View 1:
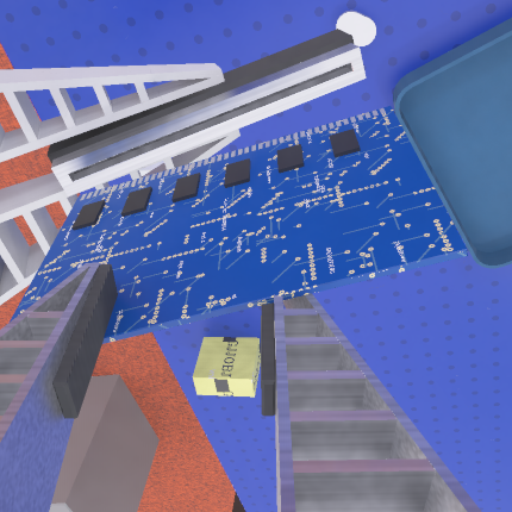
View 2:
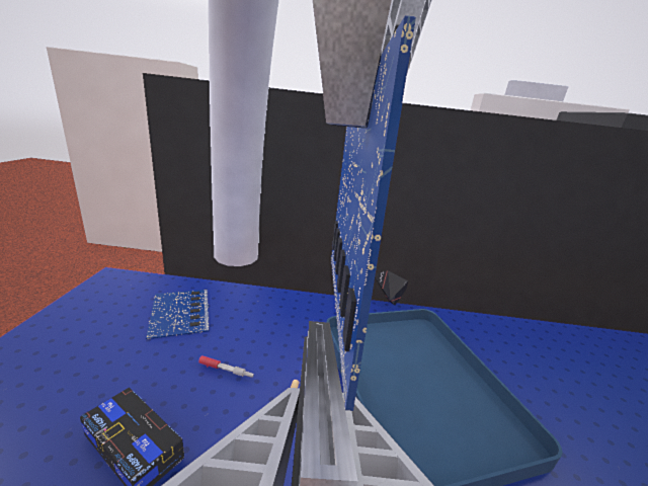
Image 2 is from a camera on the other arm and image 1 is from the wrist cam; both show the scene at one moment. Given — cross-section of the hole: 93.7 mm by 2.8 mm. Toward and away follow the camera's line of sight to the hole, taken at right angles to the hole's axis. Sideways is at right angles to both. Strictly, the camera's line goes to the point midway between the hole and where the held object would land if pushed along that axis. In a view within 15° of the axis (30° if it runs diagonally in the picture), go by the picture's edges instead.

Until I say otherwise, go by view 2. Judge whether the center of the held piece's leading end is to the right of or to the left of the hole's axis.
right
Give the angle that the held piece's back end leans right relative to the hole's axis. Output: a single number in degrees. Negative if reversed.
1.4
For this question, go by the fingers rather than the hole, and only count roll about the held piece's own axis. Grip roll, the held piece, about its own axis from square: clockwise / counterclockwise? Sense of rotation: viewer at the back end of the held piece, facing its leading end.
counterclockwise
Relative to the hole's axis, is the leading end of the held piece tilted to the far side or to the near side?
far side
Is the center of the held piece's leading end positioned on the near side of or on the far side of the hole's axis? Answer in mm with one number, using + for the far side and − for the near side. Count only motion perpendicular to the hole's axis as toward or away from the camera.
0.3
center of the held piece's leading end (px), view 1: [228, 154]
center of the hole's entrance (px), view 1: [213, 121]
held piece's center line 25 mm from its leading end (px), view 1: [223, 199]
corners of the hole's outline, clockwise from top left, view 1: [72, 172], [347, 64], [349, 72], [77, 180]
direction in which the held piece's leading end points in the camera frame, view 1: [-0.02, -0.57, 0.82]
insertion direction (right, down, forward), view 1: [-0.25, -0.49, 0.84]
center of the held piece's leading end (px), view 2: [337, 303]
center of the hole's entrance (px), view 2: [321, 363]
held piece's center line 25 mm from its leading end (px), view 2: [347, 231]
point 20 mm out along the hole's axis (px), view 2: [327, 304]
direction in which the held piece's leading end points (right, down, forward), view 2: [-0.10, 0.95, 0.28]
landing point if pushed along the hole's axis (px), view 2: [331, 364]
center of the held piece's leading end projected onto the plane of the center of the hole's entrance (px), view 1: [217, 131]
